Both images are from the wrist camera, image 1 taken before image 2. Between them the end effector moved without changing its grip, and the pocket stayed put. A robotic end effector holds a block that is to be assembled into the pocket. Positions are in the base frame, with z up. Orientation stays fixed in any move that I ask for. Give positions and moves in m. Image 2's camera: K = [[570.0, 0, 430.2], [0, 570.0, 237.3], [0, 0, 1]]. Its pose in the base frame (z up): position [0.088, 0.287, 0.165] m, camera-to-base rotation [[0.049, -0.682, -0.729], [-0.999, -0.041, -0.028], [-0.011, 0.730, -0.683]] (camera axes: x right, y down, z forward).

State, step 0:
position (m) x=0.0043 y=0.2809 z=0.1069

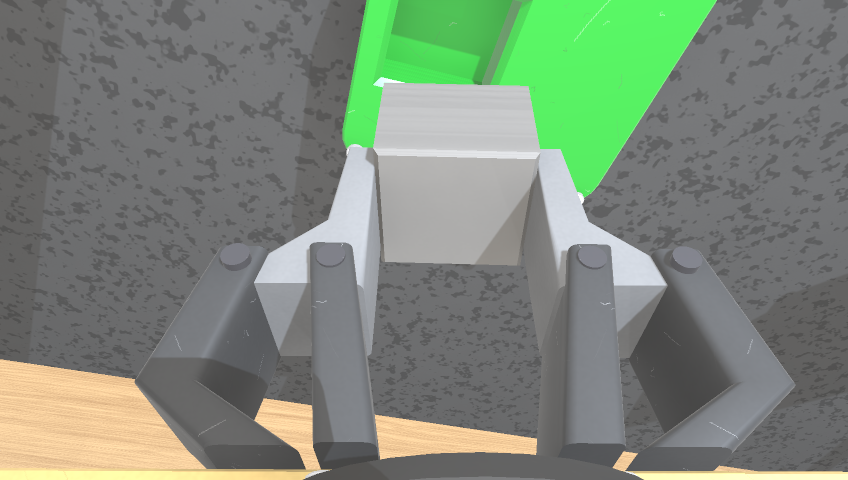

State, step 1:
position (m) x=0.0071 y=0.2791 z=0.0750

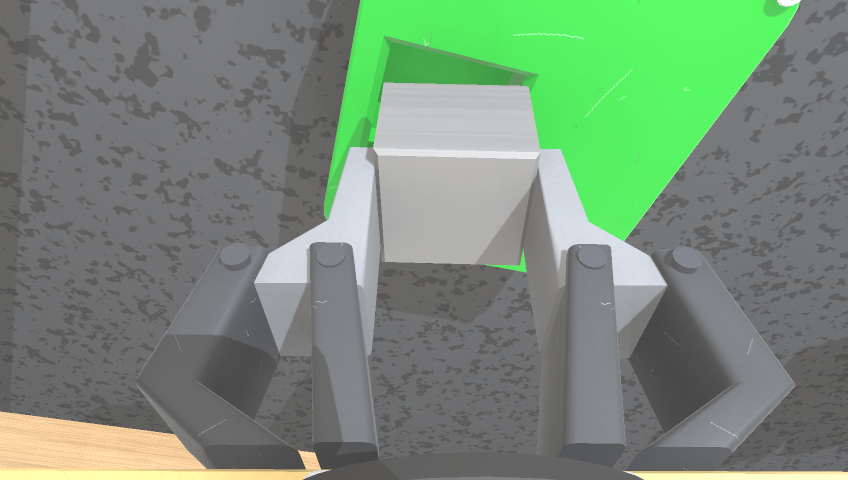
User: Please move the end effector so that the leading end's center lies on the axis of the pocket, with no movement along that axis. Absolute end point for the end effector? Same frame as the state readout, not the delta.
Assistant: x=0.0073 y=0.2819 z=0.0750
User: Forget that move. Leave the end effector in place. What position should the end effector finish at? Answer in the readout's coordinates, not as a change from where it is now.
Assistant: x=0.0071 y=0.2791 z=0.0750
